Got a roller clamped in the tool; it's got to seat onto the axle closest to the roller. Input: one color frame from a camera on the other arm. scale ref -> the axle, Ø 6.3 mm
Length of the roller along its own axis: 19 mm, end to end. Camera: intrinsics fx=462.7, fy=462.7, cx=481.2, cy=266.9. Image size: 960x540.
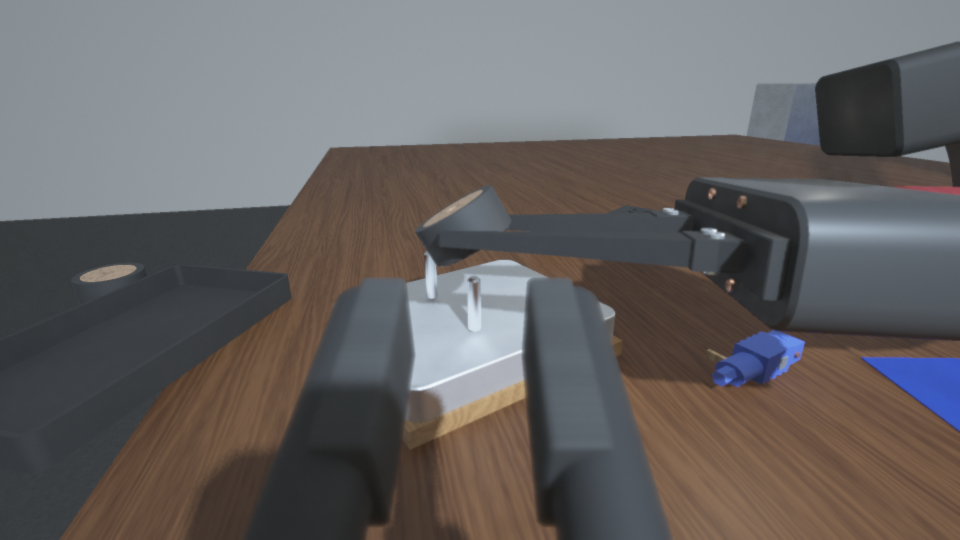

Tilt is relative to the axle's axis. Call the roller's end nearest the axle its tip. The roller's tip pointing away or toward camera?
toward
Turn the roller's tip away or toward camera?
away
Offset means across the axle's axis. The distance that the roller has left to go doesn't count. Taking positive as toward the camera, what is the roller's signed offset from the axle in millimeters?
-2.2 mm
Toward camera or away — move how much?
2.2 mm toward the camera.
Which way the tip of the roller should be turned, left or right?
It should be turned to the left.
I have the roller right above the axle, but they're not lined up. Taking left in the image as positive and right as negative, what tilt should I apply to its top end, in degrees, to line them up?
-30°
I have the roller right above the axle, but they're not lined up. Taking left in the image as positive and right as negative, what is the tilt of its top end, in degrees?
30°
